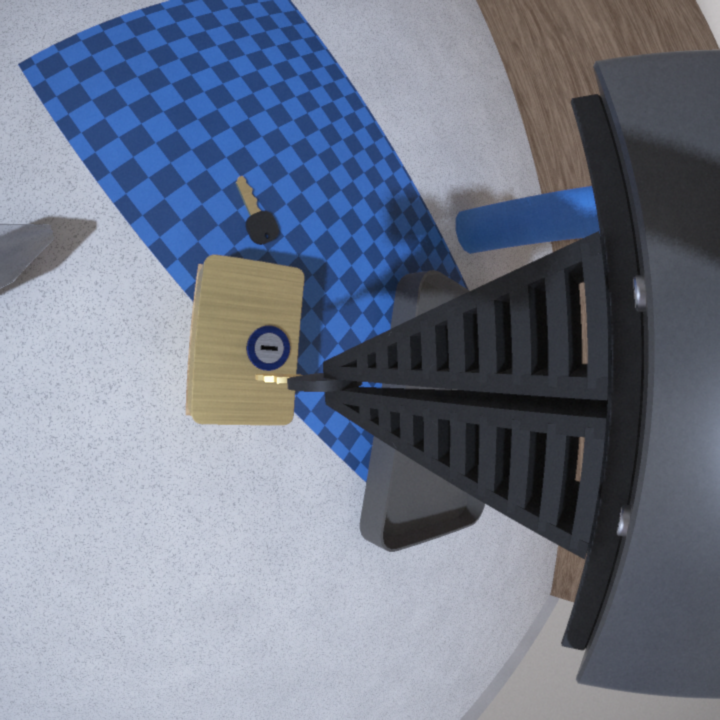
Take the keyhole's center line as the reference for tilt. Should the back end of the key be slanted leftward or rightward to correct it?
It should be slanted leftward.
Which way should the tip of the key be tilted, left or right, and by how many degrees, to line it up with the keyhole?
Right, 18 degrees
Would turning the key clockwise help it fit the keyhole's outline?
Yes.
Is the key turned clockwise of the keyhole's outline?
No.
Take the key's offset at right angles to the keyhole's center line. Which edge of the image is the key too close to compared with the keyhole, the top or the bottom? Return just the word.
bottom
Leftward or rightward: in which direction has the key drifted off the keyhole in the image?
Leftward
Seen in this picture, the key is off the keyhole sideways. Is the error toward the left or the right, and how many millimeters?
Toward the left, 16.7 mm
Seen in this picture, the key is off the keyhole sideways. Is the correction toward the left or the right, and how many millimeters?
Toward the right, 16.7 mm
